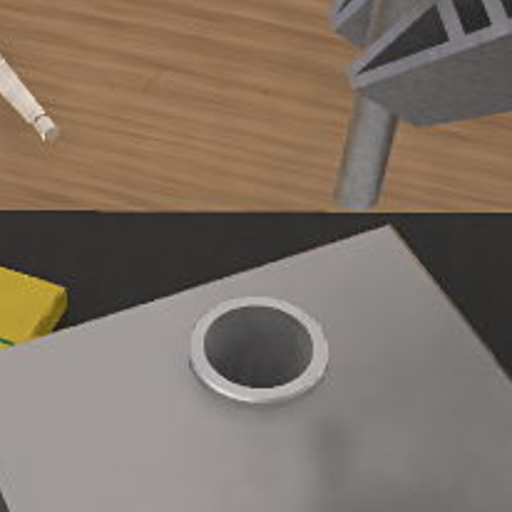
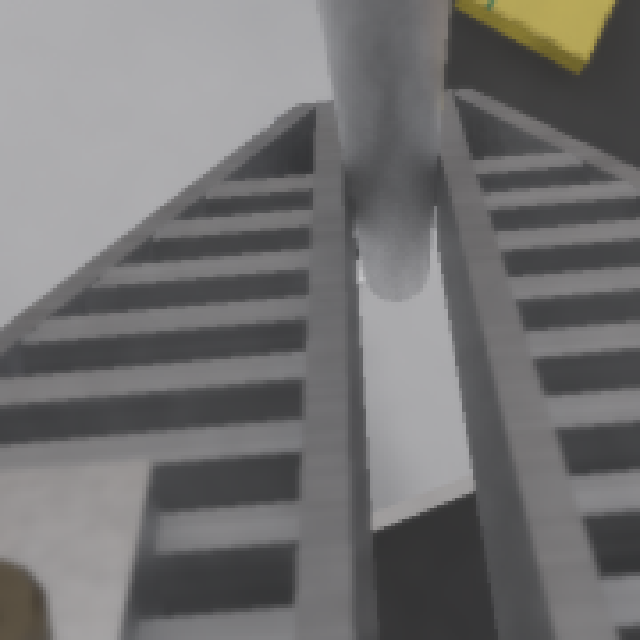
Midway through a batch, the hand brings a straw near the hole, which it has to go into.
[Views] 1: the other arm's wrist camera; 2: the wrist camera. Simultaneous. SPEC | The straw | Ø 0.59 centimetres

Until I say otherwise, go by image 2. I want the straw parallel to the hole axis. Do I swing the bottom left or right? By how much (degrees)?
9 deg left

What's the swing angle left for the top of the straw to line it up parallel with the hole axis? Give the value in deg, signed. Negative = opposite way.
-9

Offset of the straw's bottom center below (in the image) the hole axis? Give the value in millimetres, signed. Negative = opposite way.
12.1

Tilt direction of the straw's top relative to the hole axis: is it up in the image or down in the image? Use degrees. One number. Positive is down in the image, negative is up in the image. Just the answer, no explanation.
0
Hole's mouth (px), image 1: (258, 345)
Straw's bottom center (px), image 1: (356, 194)
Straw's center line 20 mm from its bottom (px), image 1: (380, 91)
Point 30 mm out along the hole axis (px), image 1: (272, 192)
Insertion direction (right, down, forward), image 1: [0.02, 0.66, 0.75]
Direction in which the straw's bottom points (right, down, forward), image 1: [0.00, 0.54, 0.84]
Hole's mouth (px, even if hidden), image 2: (321, 194)
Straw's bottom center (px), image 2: (395, 265)
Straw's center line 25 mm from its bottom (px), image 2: (392, 194)
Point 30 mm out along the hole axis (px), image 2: (352, 109)
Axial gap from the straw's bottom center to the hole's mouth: 24.7 mm
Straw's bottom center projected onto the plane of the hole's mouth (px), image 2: (361, 313)
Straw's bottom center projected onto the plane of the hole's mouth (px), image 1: (337, 318)
